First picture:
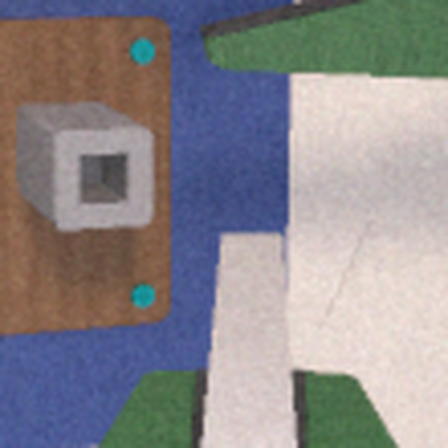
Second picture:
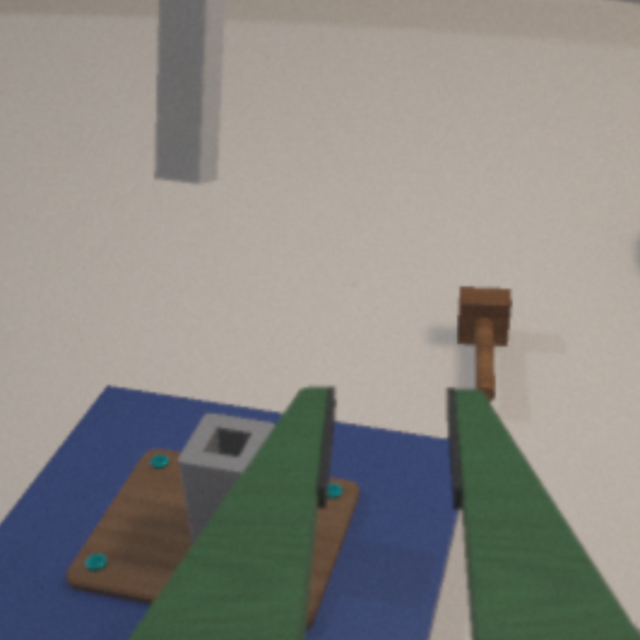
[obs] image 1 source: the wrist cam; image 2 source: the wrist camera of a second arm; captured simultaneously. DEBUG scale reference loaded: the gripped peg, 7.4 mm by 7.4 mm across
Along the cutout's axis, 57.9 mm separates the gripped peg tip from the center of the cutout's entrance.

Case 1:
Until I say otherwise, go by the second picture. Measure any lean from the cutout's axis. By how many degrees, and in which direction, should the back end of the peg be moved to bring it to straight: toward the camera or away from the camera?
18°, toward the camera

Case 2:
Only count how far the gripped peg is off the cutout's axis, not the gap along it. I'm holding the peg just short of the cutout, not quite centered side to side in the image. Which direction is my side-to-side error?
Leftward.

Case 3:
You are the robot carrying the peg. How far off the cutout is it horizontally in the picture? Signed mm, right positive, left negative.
-1 mm

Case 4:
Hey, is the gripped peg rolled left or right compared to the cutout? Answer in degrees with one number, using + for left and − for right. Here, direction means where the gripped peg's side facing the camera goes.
0

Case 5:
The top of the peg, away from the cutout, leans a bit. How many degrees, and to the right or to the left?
9° to the right

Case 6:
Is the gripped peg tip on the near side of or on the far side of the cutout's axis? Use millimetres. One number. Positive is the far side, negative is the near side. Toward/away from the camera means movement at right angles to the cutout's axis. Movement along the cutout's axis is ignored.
-3

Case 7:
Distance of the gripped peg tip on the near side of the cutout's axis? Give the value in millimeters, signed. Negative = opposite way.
3
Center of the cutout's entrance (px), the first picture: [104, 178]
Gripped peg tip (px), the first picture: [251, 264]
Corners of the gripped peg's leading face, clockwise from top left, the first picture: [221, 234], [282, 235], [281, 293], [221, 293]
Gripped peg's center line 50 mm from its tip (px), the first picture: [250, 382]
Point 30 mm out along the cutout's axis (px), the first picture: [161, 219]
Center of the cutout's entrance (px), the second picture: [227, 442]
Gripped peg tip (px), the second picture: [186, 179]
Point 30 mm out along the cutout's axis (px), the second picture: [212, 315]
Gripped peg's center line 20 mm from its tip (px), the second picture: [191, 46]
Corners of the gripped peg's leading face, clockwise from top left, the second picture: [154, 178], [174, 174], [217, 180], [199, 184]
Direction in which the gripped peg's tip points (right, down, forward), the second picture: [-0.10, 0.95, 0.30]
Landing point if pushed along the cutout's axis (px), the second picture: [222, 452]
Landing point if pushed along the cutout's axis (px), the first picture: [124, 177]
